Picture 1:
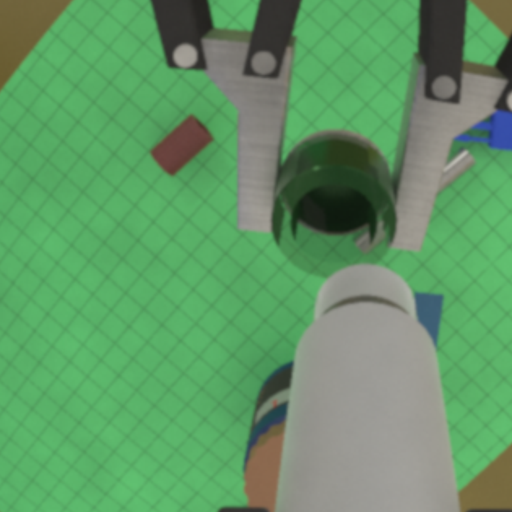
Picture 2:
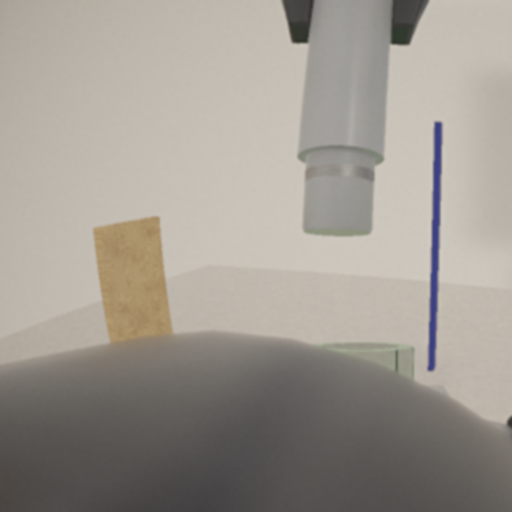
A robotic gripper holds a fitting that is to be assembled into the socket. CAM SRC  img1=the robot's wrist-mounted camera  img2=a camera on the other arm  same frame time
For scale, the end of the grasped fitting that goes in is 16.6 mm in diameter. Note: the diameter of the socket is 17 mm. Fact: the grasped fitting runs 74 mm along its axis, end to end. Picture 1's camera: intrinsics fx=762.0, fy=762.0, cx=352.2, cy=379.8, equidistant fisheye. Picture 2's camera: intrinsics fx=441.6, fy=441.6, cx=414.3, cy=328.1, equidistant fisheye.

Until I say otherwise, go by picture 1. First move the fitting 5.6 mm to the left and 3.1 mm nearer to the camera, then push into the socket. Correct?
No. Swing the fitting's rear end 3° further from the camera, pivoting on its tip. Then make that move, and guide it straight in.
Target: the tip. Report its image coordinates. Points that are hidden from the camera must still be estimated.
(365, 307)
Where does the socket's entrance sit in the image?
(333, 224)
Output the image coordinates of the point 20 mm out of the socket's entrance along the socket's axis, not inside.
(332, 273)
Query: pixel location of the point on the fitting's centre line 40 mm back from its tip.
(366, 461)
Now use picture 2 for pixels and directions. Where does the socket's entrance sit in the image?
(360, 346)
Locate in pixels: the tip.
(337, 232)
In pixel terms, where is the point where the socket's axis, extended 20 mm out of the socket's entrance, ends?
(360, 257)
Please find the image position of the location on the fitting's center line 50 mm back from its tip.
(349, 45)
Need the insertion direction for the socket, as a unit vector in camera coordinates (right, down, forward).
[-0.01, 1.00, 0.05]
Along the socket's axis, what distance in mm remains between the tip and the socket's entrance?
26.1 mm
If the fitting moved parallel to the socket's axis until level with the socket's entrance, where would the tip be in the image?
(336, 344)
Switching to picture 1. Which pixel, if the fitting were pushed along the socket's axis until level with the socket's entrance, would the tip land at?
(362, 238)
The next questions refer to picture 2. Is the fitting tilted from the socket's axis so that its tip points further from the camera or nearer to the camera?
further
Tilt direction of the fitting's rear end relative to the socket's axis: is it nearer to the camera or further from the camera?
nearer
